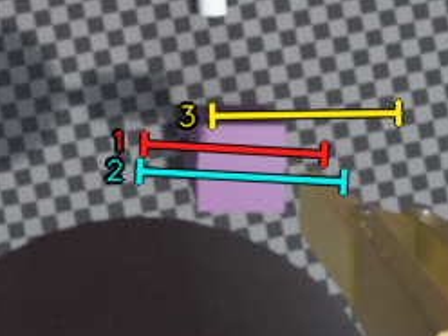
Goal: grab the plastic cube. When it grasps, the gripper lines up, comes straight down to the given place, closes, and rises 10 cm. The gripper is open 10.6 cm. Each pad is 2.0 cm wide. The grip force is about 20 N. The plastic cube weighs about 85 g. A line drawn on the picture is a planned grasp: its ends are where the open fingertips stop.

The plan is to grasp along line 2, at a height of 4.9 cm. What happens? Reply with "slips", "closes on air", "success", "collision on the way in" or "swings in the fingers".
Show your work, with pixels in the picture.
Open fingertips: [139, 171] and [343, 182]
Way in: clear.
Between the pads: nothing. They close 0.3 cm short of it.
Answer: closes on air
